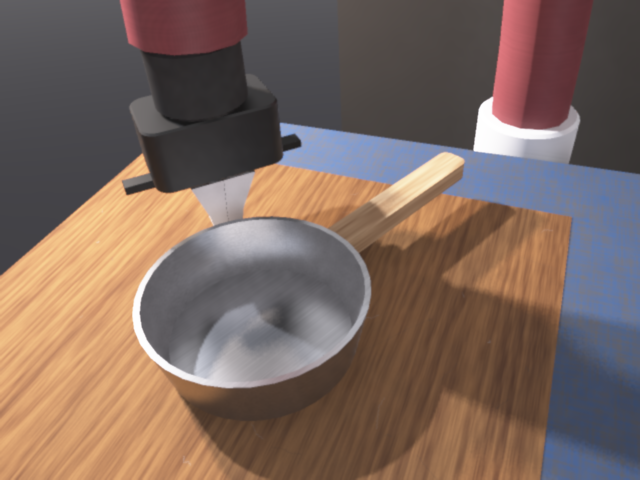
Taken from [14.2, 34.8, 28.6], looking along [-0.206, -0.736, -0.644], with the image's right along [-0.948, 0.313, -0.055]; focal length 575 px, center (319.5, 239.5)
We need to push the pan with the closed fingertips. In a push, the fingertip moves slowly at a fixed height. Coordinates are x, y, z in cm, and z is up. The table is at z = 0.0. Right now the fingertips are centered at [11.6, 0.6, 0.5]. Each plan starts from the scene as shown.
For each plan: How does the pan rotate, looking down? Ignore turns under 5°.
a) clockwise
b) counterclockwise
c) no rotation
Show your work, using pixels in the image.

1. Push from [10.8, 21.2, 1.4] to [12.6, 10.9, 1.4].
Center of mass: [271, 310]
Path: [328, 478] to [247, 337]
Looking along the push, its line passes 2.1 cm left of the center of mass.
Pushing on the left turns it clockwise.
Answer: a

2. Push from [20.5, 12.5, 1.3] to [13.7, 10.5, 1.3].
Center of mass: [271, 310]
Path: [117, 396] to [228, 338]
Looking along the push, its line passes 0.2 cm right of the center of mass.
That leaves almost no lever to turn it.
Answer: c
